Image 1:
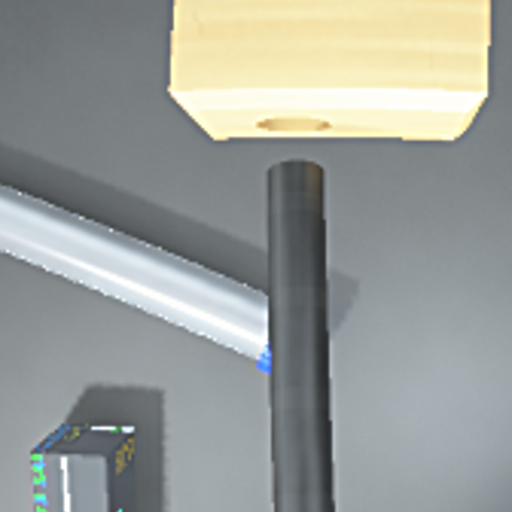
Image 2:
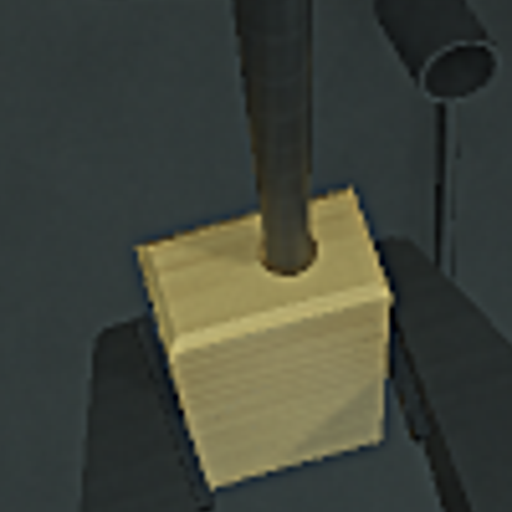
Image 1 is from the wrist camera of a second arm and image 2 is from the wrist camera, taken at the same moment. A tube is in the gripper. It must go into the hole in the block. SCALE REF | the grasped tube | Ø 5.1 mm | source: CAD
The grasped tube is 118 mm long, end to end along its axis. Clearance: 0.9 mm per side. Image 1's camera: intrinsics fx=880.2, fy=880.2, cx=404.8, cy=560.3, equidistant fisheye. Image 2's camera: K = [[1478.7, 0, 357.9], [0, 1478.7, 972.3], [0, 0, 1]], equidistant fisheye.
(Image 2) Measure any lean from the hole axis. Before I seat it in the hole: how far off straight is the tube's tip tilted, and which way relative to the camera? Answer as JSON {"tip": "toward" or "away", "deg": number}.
{"tip": "away", "deg": 16}
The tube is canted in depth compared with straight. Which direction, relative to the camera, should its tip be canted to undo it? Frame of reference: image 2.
Toward the camera
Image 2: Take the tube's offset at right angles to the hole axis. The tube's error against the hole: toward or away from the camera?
Toward
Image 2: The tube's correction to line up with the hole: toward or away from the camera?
Away
